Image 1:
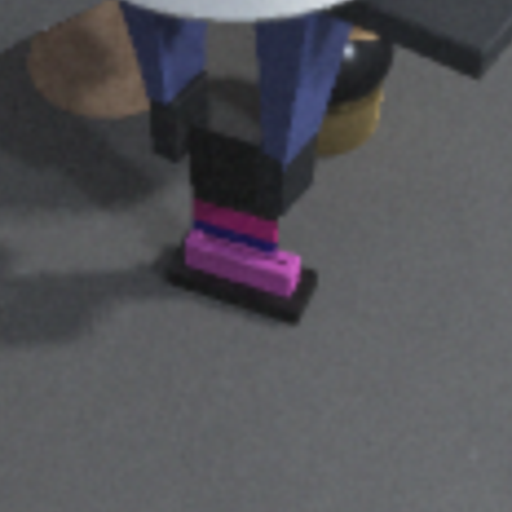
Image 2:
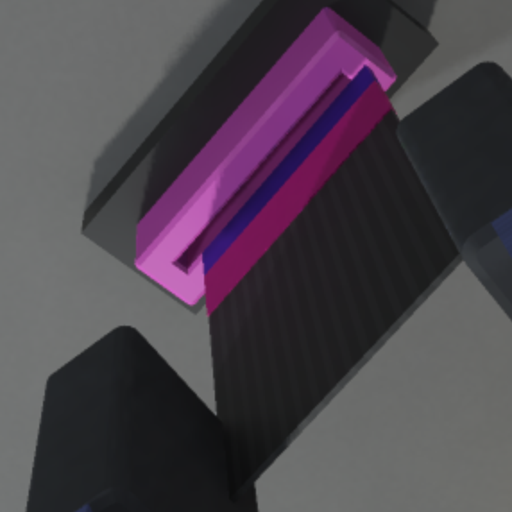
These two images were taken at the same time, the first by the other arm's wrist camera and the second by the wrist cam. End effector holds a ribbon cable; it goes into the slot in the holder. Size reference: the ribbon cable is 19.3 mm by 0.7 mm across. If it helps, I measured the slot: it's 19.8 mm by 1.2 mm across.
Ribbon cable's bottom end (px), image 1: (233, 241)
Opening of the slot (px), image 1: (241, 248)
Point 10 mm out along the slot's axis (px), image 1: (242, 217)
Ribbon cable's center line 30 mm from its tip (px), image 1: (235, 141)
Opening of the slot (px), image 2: (262, 174)
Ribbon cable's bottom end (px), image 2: (284, 163)
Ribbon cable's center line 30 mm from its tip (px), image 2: (341, 372)
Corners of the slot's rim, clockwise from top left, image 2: (342, 73), (354, 82), (187, 270), (176, 262)
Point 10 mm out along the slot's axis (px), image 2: (274, 229)
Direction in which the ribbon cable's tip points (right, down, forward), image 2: [0.00, -0.32, 0.95]
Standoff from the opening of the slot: 1 mm
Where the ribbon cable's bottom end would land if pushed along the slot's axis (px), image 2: (283, 158)
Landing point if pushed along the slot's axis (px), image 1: (233, 245)
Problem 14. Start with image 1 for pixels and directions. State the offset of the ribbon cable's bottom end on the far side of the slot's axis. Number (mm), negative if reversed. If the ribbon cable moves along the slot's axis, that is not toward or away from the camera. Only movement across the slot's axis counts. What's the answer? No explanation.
1
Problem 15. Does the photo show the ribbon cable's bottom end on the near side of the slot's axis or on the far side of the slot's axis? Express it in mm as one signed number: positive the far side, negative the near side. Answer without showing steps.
1
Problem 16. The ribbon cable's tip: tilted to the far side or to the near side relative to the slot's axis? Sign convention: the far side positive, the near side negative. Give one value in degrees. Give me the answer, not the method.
0.0
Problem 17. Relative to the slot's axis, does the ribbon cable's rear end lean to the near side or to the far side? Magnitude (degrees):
0.0°
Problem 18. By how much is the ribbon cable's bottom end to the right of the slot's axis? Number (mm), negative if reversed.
-2
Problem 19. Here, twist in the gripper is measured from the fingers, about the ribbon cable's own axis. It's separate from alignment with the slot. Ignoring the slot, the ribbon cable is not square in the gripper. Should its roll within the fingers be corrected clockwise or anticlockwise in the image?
Clockwise
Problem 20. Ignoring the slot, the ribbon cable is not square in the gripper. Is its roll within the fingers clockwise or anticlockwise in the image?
Anticlockwise
